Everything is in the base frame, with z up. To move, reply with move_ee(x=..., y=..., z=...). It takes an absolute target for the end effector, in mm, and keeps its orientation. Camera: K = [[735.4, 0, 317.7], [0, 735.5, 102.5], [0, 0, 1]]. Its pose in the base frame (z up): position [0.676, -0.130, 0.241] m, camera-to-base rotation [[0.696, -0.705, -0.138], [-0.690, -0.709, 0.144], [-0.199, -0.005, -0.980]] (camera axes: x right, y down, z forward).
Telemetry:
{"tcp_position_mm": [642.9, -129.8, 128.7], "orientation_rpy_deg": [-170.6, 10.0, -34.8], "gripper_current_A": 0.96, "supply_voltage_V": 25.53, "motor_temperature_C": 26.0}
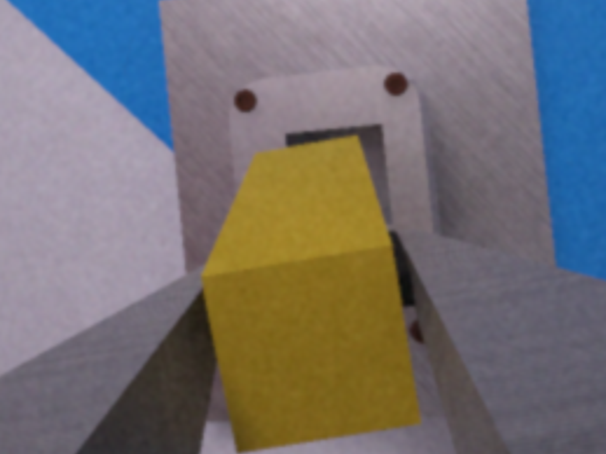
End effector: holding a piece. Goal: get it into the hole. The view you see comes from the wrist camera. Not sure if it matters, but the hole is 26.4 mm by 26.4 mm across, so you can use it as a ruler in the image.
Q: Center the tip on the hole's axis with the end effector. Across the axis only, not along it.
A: move_ee(x=641.9, y=-128.8, z=128.7)
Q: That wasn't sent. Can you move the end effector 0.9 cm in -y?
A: move_ee(x=642.9, y=-138.8, z=128.7)
